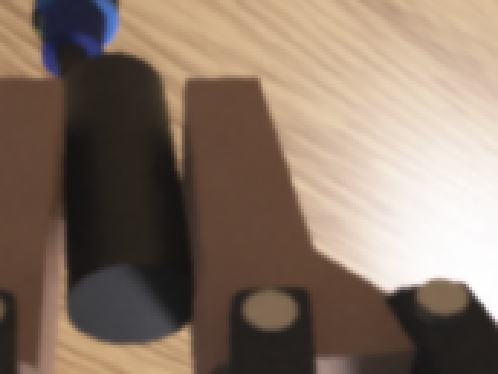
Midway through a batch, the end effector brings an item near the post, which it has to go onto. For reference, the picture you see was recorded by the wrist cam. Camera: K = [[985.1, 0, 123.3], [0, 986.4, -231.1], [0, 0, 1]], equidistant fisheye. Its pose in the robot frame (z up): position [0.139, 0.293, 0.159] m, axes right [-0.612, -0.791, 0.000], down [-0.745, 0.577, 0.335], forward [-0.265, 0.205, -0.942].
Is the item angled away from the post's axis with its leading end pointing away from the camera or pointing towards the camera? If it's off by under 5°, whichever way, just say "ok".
ok

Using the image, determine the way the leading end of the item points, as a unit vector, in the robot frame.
[0.04, 0.05, -1.00]

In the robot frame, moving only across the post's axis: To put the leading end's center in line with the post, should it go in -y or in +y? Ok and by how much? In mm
+y, 5 mm

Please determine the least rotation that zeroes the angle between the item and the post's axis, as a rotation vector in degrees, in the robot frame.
[-3, 2, 0]

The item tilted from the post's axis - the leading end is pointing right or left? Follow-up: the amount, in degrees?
left, 4°

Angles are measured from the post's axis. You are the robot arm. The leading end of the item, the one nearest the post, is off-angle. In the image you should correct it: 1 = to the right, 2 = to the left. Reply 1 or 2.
1

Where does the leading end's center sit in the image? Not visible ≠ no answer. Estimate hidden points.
x=112, y=92

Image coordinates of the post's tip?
x=70, y=82

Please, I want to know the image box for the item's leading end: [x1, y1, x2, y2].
[59, 51, 164, 132]

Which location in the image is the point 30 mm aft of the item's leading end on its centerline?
x=128, y=260

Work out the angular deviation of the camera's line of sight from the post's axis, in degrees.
38°

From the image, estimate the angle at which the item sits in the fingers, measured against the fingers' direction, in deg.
5°

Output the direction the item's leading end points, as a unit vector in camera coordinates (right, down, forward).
[-0.07, -0.33, 0.94]

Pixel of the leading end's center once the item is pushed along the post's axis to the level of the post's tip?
x=112, y=77

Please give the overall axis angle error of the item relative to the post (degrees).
4°
